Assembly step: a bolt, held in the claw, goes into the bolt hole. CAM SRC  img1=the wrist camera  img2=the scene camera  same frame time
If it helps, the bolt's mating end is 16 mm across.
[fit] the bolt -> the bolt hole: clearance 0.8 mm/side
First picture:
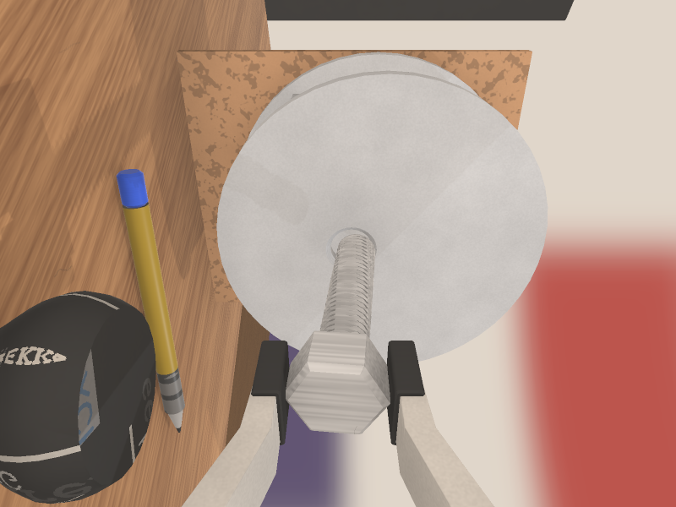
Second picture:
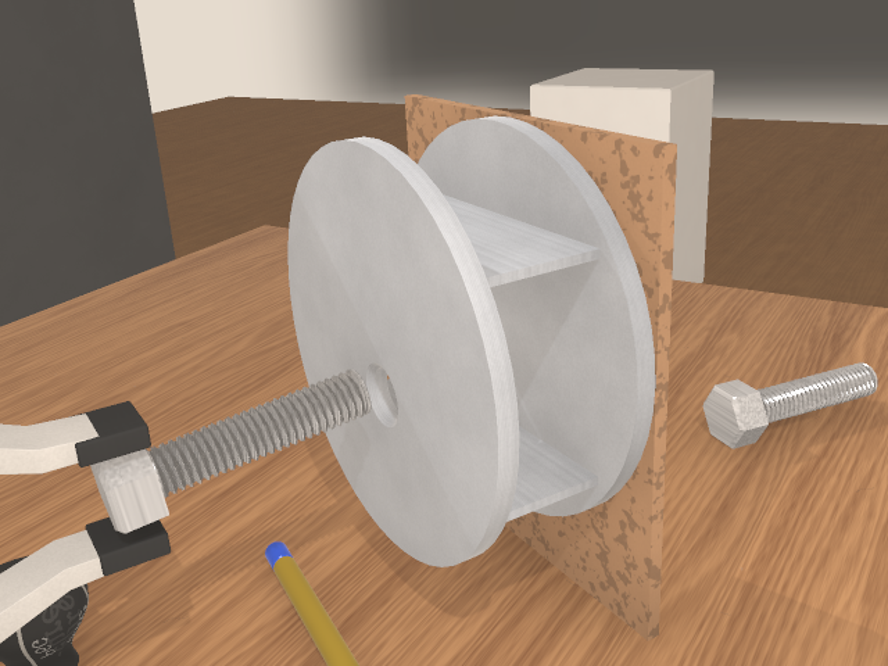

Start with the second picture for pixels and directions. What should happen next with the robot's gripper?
Tilt the bolt's back end 5° toward the top of the picture and 3° nearer to the camera, pivoting on its leading end. Move the bolt 3.2 mm toward the bottom of the picture and 2.0 mm nearer to the camera. Then guide it straight in.
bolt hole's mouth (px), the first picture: (351, 250)
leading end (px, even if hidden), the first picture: (356, 250)
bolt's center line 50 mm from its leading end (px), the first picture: (345, 326)
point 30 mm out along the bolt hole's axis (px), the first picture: (353, 290)
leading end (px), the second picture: (360, 391)
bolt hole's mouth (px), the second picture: (381, 395)
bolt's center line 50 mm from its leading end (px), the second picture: (212, 450)
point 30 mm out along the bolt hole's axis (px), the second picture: (295, 421)
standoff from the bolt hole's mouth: 5.9 mm
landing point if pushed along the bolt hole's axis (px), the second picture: (376, 386)
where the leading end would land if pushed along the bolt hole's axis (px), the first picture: (355, 243)
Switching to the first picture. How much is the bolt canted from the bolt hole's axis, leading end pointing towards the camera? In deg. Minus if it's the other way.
-1
